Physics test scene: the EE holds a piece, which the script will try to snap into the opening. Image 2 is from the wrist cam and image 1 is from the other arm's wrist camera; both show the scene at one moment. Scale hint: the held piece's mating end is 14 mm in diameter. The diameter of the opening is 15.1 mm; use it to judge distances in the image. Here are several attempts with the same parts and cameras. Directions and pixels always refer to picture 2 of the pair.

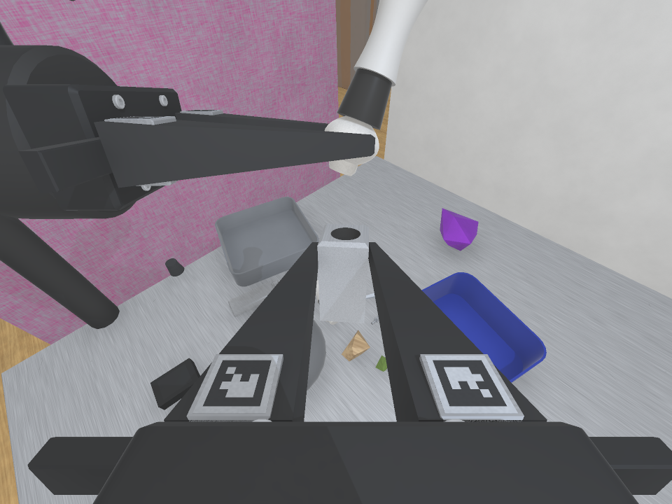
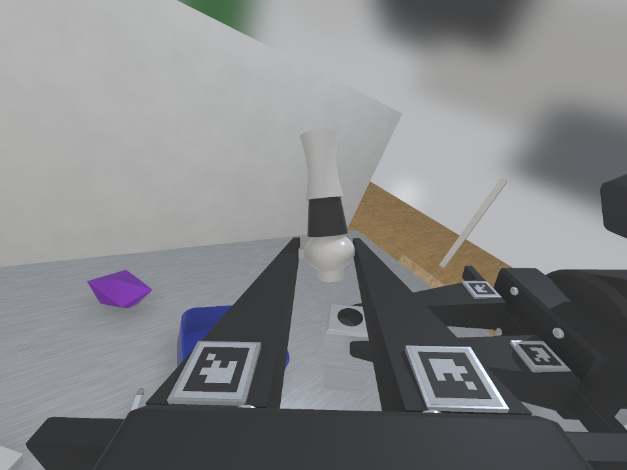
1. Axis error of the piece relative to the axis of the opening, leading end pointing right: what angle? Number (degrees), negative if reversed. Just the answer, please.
8
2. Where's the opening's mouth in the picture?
[350, 316]

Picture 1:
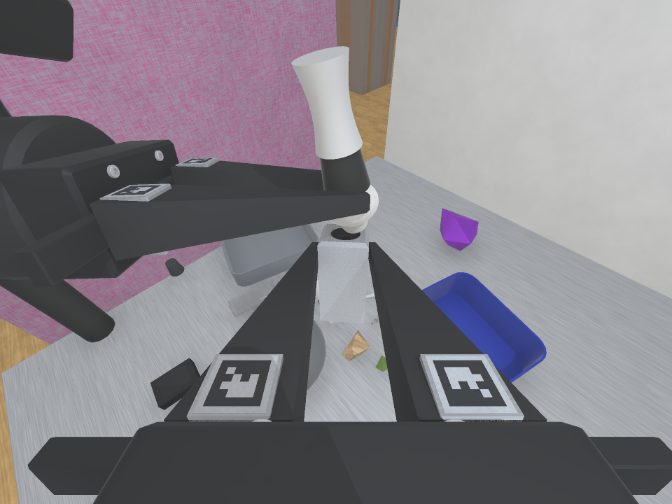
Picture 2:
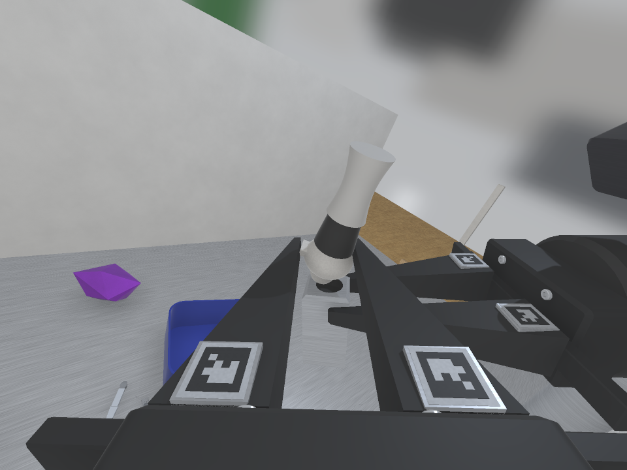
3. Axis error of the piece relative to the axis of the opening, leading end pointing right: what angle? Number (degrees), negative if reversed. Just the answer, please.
-16
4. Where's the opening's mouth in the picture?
[329, 284]
